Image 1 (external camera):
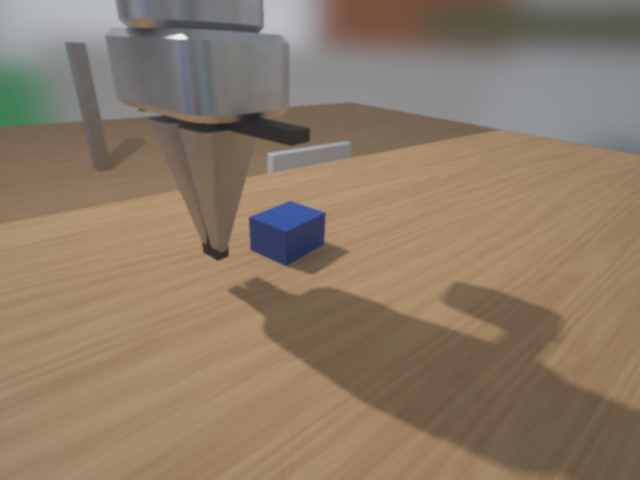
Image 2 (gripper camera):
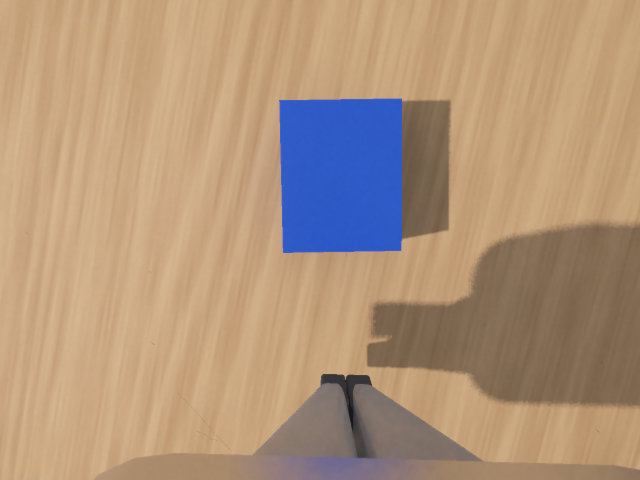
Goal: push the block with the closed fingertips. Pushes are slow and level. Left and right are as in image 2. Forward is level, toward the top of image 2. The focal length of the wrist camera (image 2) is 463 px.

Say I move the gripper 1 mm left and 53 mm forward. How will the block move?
It slides along with almost no turn.
